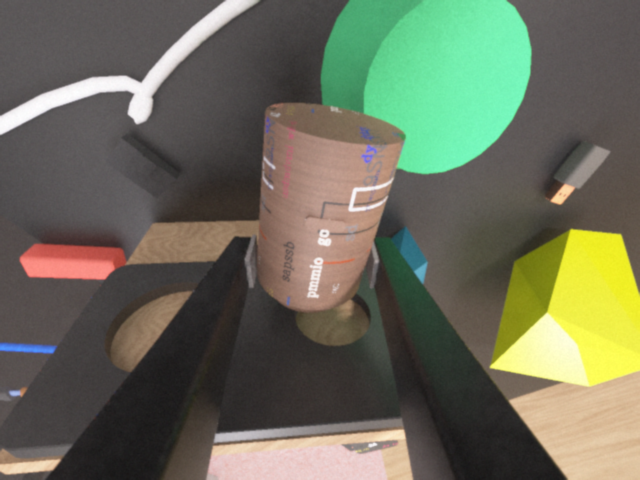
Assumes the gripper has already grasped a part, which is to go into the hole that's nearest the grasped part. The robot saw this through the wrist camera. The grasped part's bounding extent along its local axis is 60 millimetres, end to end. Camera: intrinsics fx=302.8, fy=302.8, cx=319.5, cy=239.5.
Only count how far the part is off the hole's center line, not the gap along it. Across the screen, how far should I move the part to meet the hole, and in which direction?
11 mm to the right
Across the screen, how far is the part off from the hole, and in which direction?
11 mm to the left
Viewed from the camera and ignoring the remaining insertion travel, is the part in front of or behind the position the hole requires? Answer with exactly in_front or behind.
behind
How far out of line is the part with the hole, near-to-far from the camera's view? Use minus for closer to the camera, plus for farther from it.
+3 mm
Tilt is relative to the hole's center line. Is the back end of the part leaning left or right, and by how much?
Right, 7.7°
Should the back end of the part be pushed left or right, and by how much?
Left, 7.7°
